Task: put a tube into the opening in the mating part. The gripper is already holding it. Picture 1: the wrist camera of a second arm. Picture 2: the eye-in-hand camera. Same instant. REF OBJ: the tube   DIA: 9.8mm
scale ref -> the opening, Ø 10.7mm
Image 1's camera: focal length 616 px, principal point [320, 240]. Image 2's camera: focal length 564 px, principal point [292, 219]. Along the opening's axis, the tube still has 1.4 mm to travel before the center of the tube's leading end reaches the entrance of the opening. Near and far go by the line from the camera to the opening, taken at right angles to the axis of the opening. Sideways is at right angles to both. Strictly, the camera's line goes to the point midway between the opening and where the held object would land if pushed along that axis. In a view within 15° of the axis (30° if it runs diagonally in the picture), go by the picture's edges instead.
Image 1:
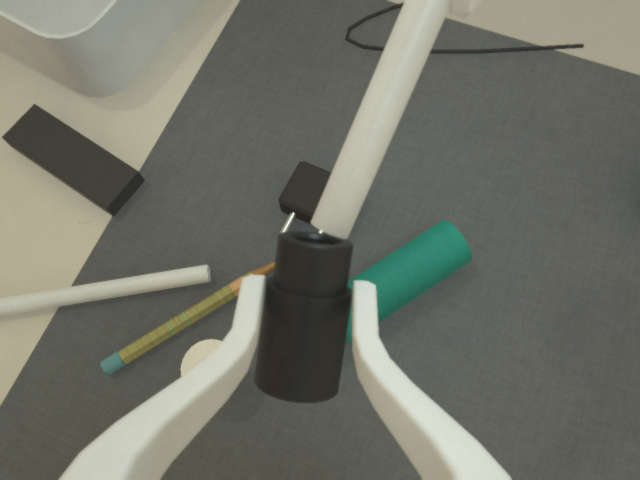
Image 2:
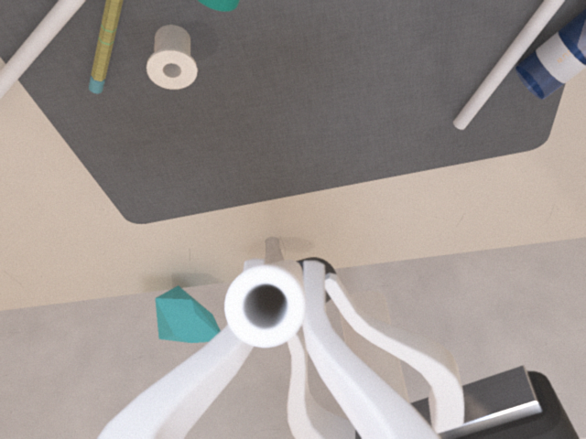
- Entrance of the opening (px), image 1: [316, 238]
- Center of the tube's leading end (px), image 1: [329, 229]
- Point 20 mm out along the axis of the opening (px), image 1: [327, 153]
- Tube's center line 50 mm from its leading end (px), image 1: [415, 31]
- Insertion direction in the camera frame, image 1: [-0.13, 0.98, 0.18]
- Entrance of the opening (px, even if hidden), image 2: [290, 292]
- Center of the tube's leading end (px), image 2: [288, 273]
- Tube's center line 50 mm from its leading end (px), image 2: [285, 278]
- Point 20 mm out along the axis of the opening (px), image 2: [273, 300]
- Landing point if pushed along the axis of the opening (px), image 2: [290, 272]
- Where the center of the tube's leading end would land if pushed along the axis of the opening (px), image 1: [328, 235]
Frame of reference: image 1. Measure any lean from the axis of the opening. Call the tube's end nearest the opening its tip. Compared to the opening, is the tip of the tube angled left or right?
Left.
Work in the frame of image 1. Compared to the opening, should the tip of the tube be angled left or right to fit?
Right.
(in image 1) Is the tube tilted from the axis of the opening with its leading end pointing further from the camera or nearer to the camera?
Further
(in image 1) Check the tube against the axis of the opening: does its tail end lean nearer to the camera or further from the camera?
Nearer
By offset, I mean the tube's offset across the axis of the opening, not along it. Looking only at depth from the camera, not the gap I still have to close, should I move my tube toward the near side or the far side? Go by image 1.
Toward the near side.
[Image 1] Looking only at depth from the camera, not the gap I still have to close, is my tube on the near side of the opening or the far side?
It's on the far side.
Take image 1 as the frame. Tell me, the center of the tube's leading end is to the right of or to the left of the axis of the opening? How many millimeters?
Right, 2.8 mm
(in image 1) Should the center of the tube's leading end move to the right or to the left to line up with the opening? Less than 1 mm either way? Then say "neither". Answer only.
Left
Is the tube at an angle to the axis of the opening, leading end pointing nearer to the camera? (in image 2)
No
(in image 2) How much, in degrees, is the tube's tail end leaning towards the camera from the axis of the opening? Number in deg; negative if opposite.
15
